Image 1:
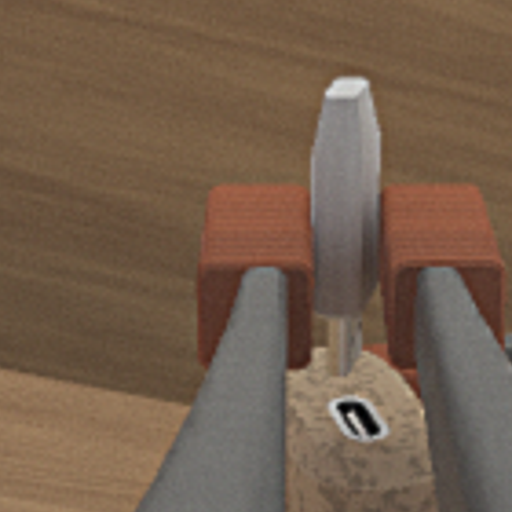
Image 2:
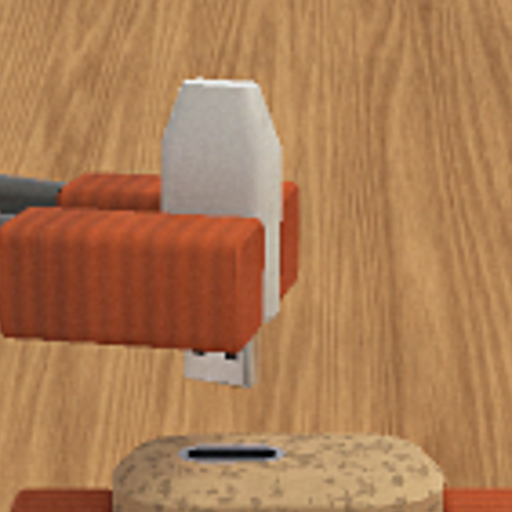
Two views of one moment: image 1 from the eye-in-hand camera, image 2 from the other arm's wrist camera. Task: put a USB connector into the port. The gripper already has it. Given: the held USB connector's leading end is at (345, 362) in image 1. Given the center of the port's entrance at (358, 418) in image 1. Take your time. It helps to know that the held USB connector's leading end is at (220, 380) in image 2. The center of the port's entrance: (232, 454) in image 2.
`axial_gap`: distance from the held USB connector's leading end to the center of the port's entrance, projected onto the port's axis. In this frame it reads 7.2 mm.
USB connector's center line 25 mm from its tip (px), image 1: (346, 134)
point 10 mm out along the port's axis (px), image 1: (358, 331)
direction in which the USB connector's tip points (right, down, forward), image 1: [0.00, 0.97, 0.26]
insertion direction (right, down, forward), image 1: [0.00, 0.97, 0.26]
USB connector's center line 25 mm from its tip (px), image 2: (220, 133)
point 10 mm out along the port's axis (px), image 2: (232, 359)
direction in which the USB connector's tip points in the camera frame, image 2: [0.00, 0.96, 0.29]
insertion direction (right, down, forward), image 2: [0.00, 0.96, 0.29]
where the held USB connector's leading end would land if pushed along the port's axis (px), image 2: (220, 448)
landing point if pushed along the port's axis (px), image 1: (344, 425)
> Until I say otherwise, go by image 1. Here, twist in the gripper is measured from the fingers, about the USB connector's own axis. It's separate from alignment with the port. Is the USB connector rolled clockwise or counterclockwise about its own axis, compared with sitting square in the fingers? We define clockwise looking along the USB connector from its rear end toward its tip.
clockwise
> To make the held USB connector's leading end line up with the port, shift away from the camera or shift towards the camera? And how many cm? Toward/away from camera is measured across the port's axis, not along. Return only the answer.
away, 0.16 cm
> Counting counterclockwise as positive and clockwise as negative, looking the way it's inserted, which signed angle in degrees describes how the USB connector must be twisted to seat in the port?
28°
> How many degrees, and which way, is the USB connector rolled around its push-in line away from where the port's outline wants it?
28° clockwise.
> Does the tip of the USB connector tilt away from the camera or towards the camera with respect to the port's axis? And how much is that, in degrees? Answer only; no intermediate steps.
0°
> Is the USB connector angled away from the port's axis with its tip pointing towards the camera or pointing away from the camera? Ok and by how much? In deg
0°
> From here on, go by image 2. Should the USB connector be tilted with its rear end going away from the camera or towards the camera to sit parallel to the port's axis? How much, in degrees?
0°
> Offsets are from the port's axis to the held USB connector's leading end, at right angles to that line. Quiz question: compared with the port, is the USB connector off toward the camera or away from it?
Away from it
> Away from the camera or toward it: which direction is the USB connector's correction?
Toward the camera.
